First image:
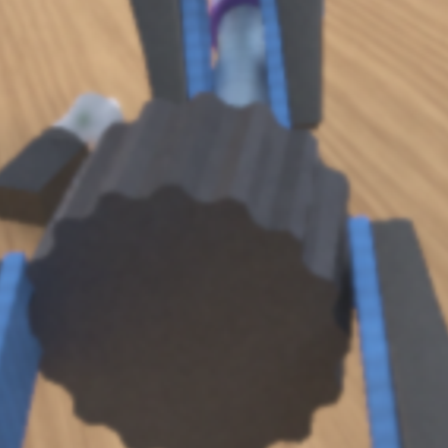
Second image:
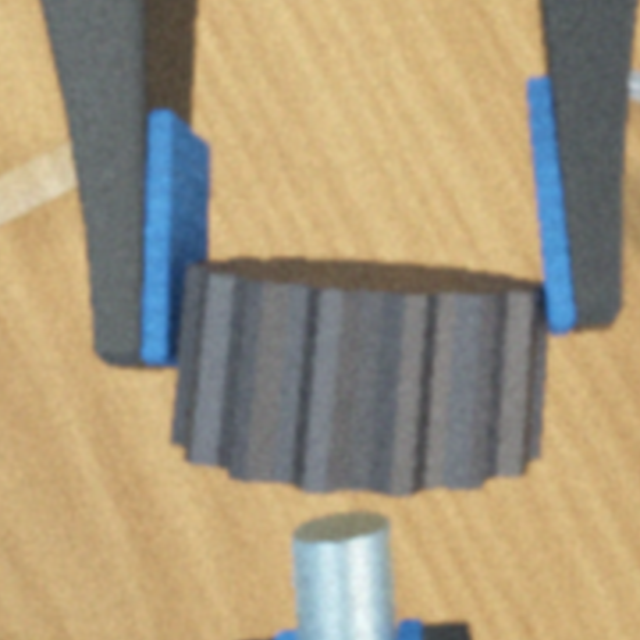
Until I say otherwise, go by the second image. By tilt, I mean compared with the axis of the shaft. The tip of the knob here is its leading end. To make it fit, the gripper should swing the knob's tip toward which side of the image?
Right

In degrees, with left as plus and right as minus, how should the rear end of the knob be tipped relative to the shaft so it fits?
+8.7°

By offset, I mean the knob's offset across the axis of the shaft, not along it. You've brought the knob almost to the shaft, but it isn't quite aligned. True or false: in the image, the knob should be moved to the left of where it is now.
True

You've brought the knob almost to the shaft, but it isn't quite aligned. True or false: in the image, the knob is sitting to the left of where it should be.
False

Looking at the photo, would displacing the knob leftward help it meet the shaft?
Yes
